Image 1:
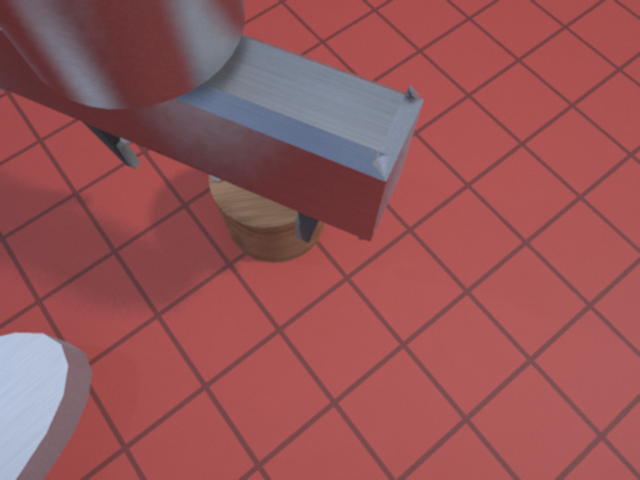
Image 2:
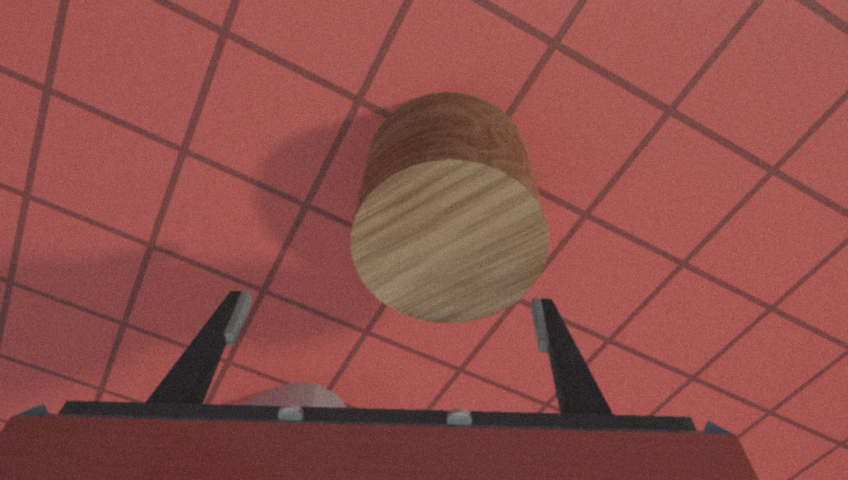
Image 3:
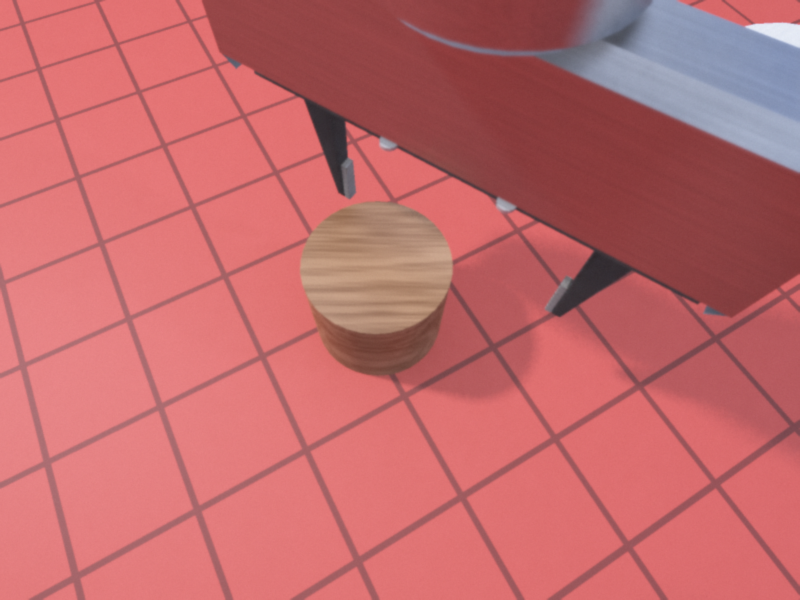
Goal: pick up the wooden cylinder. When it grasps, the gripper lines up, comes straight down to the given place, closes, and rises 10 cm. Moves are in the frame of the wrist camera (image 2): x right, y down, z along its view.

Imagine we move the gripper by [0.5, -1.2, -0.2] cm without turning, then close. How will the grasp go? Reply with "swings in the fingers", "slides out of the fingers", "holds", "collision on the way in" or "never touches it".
holds

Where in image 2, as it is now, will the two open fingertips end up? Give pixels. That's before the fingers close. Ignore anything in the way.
[265, 253] and [550, 260]
